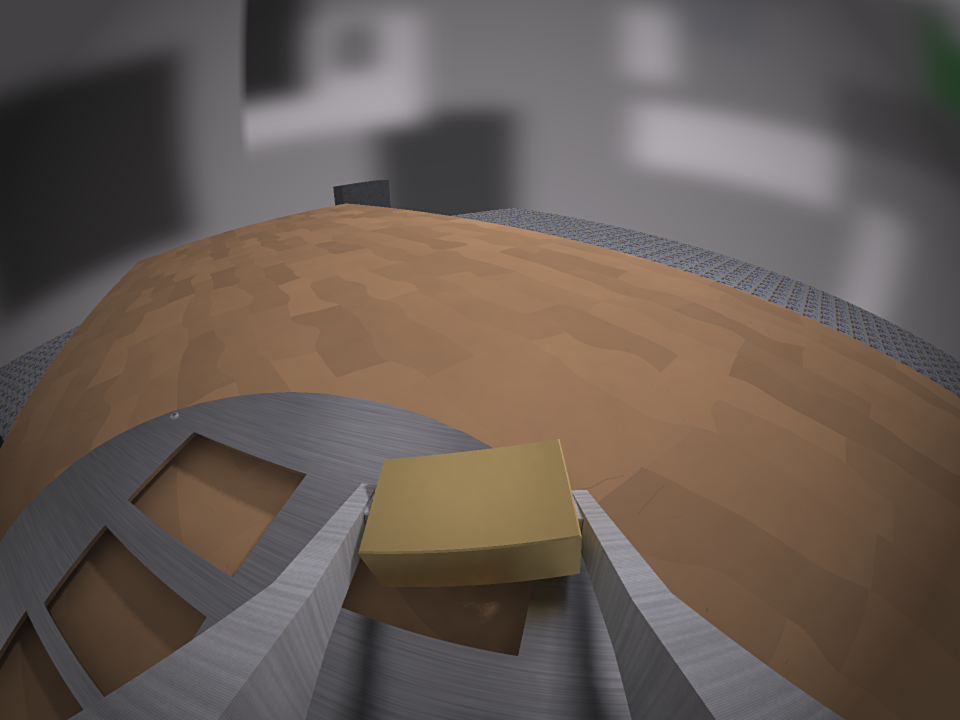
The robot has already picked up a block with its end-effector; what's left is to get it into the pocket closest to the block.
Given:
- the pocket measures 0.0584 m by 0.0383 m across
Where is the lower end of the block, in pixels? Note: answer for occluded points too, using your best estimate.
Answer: [479, 534]
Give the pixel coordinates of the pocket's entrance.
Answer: [435, 578]
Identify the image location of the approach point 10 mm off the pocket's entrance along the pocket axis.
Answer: [431, 564]
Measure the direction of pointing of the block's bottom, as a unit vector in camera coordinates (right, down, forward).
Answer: [0.17, 0.86, 0.47]
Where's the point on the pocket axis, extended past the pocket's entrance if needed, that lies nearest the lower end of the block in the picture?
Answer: [432, 569]
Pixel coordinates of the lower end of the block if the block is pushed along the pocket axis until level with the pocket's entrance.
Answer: [479, 545]
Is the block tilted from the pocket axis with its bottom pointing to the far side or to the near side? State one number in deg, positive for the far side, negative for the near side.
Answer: -3.2
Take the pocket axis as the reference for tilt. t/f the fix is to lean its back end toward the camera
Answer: true
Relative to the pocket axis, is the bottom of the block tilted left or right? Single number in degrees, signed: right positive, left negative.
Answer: 8.6
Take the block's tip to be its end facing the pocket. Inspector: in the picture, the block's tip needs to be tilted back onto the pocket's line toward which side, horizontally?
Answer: Left
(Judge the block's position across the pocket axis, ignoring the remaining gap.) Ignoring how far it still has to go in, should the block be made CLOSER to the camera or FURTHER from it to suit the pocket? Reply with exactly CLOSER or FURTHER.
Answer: CLOSER
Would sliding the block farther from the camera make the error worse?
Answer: Yes
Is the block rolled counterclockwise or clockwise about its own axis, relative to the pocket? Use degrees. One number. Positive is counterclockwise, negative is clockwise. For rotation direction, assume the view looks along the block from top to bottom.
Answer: 13.2
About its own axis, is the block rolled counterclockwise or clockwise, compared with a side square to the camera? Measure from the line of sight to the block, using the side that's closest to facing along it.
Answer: Clockwise
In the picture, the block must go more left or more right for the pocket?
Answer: More left
